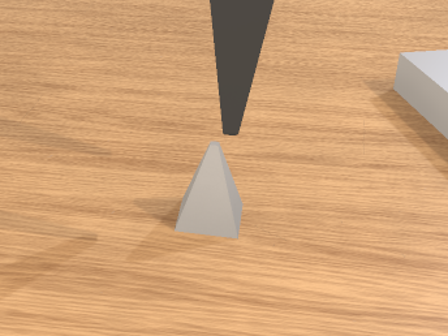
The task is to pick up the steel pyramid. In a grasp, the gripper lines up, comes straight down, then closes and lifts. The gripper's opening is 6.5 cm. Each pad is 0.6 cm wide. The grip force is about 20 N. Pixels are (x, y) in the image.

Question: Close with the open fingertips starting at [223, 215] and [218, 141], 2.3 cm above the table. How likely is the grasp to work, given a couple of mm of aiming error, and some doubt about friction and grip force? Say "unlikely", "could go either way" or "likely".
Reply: likely
